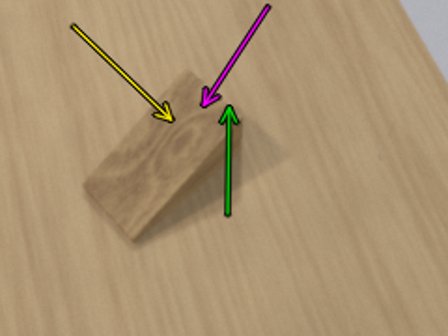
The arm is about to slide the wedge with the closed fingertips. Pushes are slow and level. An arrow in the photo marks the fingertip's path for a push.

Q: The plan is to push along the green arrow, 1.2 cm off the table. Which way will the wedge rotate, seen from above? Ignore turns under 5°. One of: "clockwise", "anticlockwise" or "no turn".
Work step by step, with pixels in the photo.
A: The push goes from (227, 214) to (229, 107).
In the photo, it goes mostly up.
The center of mass is at (175, 147). Projected to the push's height, it's at (174, 140).
The push's line passes right of the center of mass.
Pushing up, right of the center of mass, turns it counterclockwise.
Answer: anticlockwise
